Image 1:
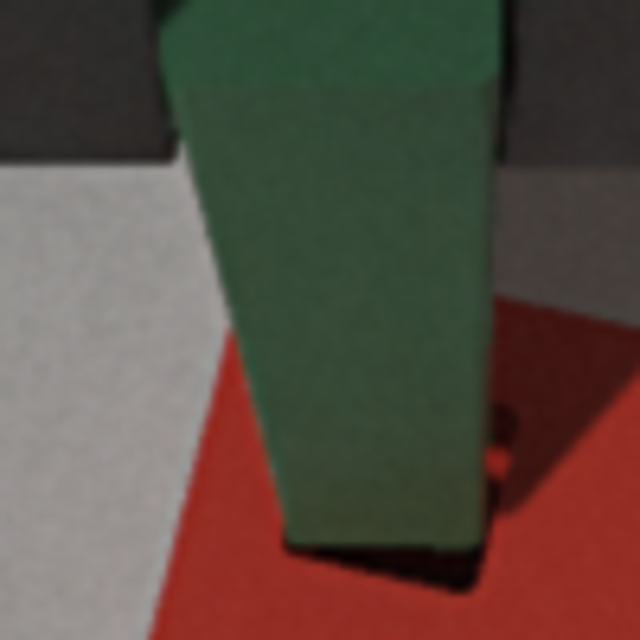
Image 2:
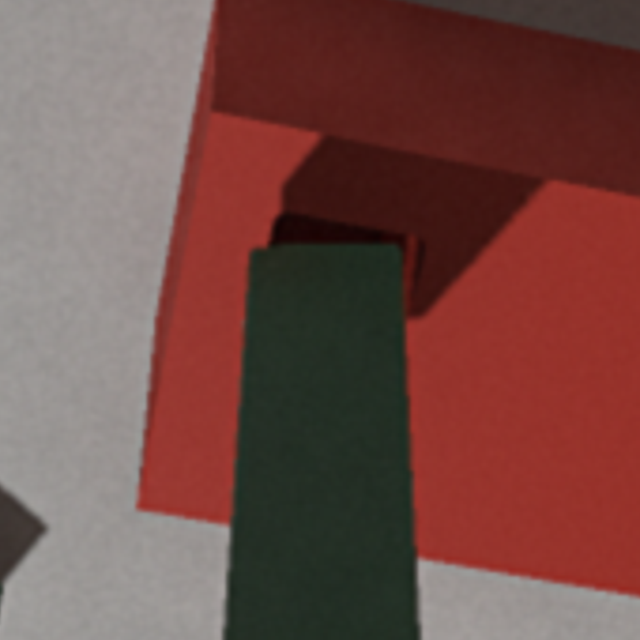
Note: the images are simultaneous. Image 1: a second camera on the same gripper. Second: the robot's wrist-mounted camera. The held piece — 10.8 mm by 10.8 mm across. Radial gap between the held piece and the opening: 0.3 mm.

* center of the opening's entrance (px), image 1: (399, 480)
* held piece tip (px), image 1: (385, 447)
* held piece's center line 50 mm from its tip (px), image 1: (360, 200)
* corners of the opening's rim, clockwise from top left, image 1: (324, 362), (521, 407), (475, 599), (276, 553)
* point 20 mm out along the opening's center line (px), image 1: (402, 378)
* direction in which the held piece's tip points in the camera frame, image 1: [0.07, 0.17, 0.98]
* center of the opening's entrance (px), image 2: (335, 295)
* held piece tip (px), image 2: (326, 314)
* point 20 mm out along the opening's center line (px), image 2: (342, 426)
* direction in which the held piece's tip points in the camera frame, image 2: [0.01, -0.64, 0.77]
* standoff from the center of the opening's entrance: 4.4 mm
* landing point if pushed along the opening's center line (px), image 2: (324, 287)
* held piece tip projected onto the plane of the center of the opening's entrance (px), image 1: (385, 468)

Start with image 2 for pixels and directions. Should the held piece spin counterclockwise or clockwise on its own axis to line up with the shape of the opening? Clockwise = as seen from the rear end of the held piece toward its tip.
clockwise

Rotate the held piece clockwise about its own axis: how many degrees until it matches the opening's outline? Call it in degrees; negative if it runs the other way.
13.1

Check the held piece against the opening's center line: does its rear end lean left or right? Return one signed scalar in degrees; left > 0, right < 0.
1.6

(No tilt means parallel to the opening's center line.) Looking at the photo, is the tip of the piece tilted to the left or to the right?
To the right.

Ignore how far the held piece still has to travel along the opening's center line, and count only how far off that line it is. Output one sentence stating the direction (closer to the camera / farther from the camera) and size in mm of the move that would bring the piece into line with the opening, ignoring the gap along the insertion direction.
Move it 0.7 mm farther from the camera.

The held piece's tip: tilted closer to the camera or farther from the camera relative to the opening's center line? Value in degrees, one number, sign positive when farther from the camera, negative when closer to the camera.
-3.6

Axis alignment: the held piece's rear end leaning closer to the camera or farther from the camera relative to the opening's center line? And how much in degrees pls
farther, 3.6 degrees

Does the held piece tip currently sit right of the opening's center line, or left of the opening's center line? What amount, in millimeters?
left, 0.8 mm

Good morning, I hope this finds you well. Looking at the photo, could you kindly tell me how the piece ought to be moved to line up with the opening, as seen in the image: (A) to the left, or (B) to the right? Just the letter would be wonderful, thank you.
B

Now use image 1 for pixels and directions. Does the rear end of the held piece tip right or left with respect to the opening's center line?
left
